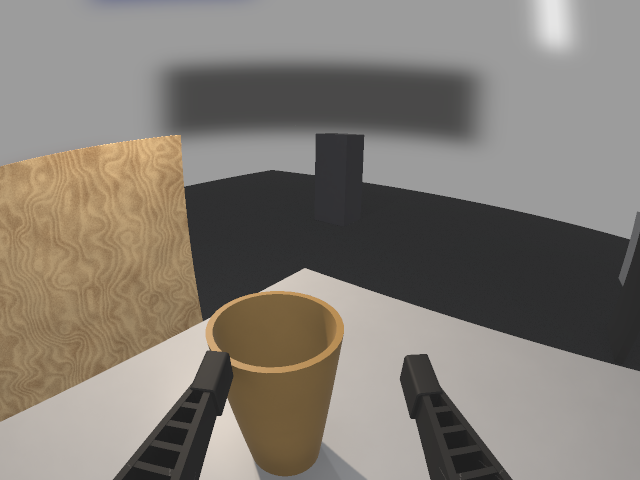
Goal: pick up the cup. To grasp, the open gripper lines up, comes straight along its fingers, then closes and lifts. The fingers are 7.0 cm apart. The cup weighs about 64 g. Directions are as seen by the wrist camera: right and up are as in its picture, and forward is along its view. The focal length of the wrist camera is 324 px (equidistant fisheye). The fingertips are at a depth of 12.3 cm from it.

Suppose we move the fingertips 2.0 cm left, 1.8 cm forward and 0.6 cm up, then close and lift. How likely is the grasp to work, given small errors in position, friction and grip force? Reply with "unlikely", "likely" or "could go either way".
likely
